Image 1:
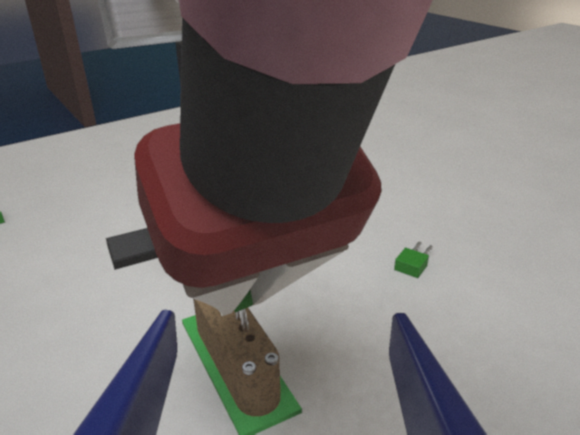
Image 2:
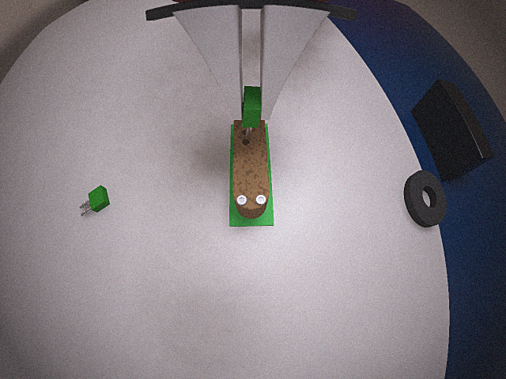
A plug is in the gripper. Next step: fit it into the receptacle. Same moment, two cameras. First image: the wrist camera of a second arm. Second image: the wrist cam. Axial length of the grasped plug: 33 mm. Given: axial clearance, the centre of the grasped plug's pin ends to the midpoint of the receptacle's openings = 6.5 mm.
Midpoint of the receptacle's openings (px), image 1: (246, 332)
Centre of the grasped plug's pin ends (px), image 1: (242, 323)
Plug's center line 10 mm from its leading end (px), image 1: (239, 308)
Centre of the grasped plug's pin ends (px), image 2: (247, 131)
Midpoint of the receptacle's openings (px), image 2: (245, 136)
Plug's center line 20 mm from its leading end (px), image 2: (250, 111)
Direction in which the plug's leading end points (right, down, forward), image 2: [-0.09, 0.31, 0.95]
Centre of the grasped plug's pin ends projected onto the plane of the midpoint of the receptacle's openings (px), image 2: (248, 136)
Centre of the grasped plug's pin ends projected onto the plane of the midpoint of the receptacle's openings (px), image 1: (243, 333)

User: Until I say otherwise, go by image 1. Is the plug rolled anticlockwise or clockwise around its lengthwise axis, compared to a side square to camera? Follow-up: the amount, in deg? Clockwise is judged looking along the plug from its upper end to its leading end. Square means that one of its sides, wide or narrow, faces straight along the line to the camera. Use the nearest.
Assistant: 14 degrees anticlockwise

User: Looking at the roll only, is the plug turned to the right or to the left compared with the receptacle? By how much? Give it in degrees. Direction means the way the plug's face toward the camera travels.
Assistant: 1 degree left

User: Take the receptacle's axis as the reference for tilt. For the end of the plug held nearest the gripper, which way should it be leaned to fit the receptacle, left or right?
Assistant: right

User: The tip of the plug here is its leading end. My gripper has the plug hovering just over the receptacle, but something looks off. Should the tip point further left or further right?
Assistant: Further left.

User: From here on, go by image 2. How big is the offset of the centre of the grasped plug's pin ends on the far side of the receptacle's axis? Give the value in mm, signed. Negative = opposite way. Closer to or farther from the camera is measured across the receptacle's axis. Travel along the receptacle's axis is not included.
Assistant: 0
